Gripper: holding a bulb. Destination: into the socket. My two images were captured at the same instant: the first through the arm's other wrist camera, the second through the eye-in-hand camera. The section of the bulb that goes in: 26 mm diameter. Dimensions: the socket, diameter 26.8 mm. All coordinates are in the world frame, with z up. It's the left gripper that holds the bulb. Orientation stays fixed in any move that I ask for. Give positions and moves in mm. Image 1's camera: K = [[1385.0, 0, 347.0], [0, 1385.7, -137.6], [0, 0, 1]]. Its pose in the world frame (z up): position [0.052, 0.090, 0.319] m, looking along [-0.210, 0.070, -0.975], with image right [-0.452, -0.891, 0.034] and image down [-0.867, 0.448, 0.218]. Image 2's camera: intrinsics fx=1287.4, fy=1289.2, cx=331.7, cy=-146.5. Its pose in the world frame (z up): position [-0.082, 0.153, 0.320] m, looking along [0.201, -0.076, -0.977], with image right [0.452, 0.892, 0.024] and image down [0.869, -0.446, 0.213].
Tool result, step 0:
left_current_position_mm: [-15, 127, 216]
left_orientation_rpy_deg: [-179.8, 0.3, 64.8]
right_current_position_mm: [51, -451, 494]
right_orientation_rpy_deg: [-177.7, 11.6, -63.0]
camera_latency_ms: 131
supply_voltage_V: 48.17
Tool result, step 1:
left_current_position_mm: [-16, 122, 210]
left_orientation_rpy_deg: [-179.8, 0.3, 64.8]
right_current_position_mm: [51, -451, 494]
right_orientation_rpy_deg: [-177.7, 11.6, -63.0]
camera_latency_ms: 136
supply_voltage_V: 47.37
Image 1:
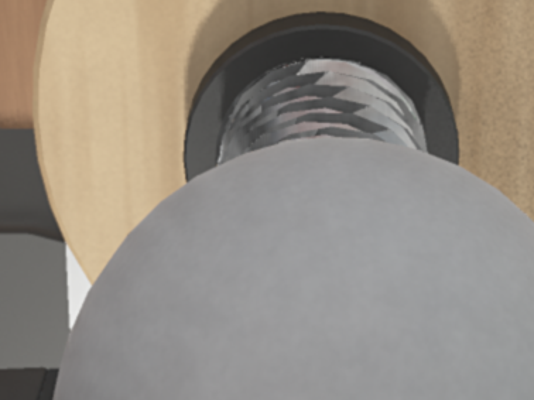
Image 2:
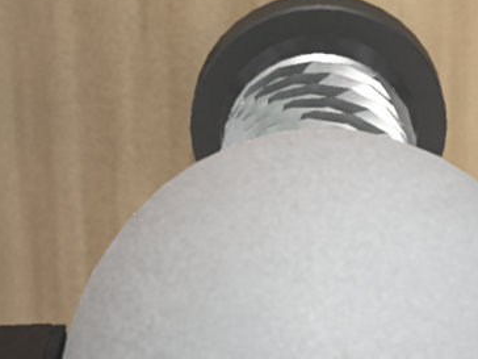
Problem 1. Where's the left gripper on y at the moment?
122
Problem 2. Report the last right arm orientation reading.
[-177.7, 11.6, -63.0]
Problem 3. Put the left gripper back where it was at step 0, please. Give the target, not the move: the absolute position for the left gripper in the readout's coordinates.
[-15, 127, 216]
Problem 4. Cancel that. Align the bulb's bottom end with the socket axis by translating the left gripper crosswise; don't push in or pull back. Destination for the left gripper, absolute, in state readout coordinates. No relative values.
[-17, 123, 210]
